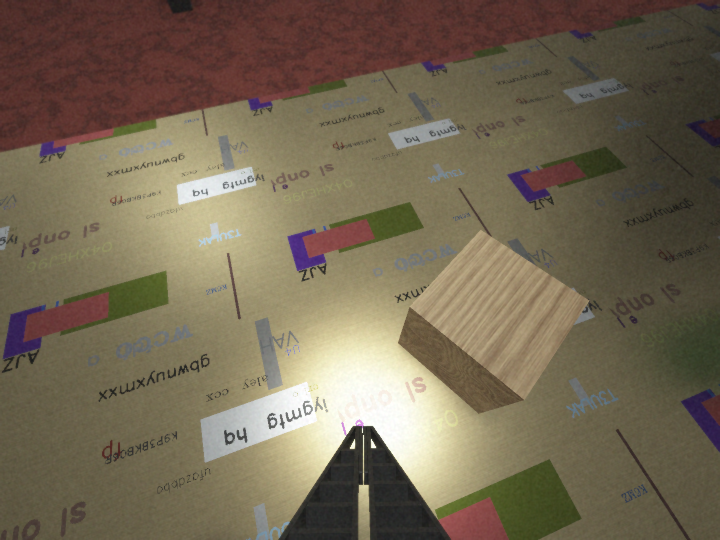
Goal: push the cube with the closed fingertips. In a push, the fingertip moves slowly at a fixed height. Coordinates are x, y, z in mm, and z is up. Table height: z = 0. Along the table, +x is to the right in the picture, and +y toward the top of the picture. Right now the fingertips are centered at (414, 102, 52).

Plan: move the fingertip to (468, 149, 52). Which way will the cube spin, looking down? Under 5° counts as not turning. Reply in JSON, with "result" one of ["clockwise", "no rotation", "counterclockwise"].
{"result": "no rotation"}

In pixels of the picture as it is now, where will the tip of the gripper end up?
(474, 323)

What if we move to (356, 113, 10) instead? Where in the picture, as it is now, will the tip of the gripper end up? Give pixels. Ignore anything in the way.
(258, 412)

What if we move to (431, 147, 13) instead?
(392, 348)

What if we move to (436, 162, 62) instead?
(409, 290)

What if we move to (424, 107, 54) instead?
(387, 415)

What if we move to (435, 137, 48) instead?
(406, 349)

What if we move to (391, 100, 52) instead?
(307, 435)

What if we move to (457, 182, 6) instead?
(428, 298)
